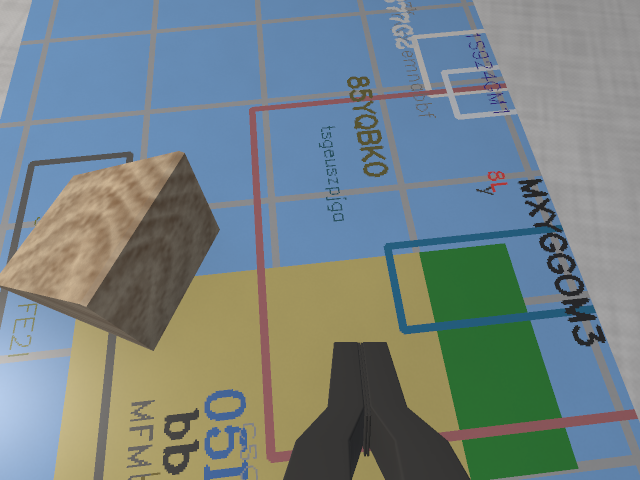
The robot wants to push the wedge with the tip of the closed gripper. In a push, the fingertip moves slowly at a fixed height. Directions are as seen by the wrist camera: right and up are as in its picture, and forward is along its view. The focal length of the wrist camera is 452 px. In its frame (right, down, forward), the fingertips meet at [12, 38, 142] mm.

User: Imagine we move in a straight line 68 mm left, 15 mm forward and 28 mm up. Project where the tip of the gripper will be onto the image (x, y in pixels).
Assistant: [159, 267]

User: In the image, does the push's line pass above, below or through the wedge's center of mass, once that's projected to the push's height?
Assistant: Through it

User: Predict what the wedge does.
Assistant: It slides along with almost no turn.
